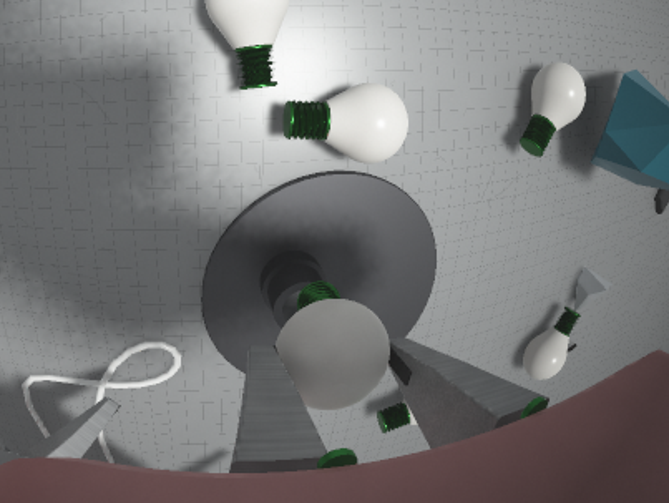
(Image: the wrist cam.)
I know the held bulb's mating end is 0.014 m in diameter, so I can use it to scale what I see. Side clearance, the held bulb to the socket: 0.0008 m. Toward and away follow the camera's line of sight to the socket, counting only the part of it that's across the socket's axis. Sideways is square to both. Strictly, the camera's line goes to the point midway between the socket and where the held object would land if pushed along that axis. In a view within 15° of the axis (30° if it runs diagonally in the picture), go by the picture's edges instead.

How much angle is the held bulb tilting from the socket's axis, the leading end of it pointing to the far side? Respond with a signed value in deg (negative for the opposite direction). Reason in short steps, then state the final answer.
If it were straight, the held bulb would be seen about 34° from end-on
It's seen about 29° from end-on
Its tail end leans 34 - 29 = 5° to the near side, so its leading end points to the far side
So: 5
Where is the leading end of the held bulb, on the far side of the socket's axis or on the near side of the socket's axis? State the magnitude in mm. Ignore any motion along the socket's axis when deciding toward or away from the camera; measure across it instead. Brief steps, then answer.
Leading end at (318, 299), socket at (303, 308)
Gap along the axis ≈ 12.8 mm
Pushed straight in, it lands at (308, 281)
Its miss has a component of 21.7 px to the near side
Scale that way ≈ 2.3 px/mm
Offset = 21.7 / 2.3 = 9.4 mm
So: near side, 9.4 mm
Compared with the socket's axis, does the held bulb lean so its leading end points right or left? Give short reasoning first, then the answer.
Leading end at (318, 299)
30 mm back along its center line: (331, 351)
If it were straight, that would be at (346, 353)
The difference has a component of 12.8 px left
At about 4.0 px/mm, that's 12.8 / 4.0 = 3.2 mm
Its tail end leans asin(3.2 / 30) = 6° that way, so its leading end points right
So: right
